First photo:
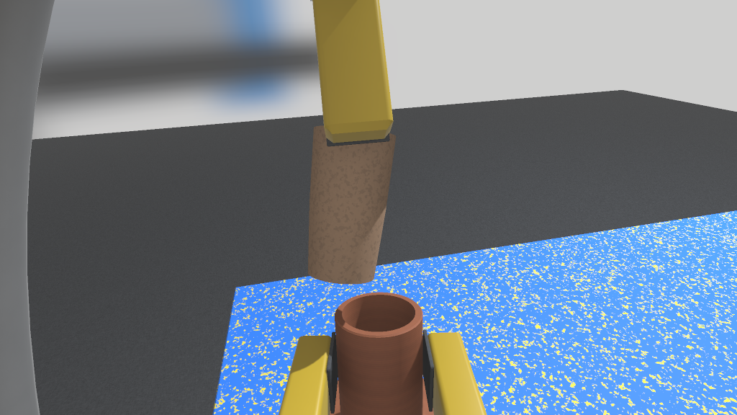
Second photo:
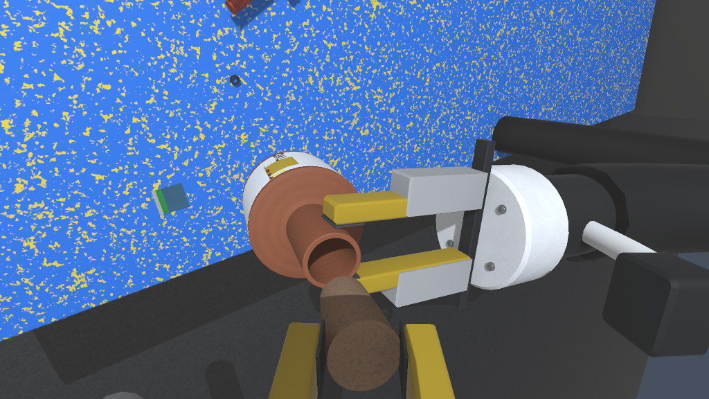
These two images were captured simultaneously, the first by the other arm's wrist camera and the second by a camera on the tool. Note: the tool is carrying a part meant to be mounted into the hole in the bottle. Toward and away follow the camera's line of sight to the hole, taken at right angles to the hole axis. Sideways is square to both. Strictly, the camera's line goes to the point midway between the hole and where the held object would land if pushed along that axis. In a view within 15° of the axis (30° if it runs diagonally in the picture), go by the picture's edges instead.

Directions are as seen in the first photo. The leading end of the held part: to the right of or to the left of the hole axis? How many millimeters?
10.7 mm left

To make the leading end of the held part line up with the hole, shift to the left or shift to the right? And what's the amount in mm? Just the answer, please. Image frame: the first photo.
10.7 mm right

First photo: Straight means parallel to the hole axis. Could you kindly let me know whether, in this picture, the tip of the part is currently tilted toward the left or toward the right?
The tip is tilted toward the left.

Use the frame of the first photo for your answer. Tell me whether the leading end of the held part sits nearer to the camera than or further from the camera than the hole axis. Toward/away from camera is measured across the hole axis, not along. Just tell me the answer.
Nearer

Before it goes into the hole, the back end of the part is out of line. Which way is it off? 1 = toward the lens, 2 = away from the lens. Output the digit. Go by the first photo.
2

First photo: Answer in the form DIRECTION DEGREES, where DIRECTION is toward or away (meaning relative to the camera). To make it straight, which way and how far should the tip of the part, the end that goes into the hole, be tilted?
away 9

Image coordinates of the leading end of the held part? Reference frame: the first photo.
(341, 274)

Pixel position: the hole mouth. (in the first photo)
(378, 311)

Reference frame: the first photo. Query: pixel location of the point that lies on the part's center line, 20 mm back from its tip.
(347, 206)

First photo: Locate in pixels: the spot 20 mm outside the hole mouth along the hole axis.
(376, 249)

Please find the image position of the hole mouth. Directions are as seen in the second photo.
(332, 261)

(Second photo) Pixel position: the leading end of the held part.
(343, 298)

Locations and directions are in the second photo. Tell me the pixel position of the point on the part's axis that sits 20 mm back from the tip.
(352, 322)

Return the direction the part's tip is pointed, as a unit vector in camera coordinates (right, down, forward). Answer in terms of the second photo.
[-0.19, -0.16, 0.97]

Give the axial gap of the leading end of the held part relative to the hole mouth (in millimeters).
13.0

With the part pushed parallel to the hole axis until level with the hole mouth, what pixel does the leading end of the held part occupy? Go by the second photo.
(334, 282)

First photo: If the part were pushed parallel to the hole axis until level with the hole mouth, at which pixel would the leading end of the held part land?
(343, 314)
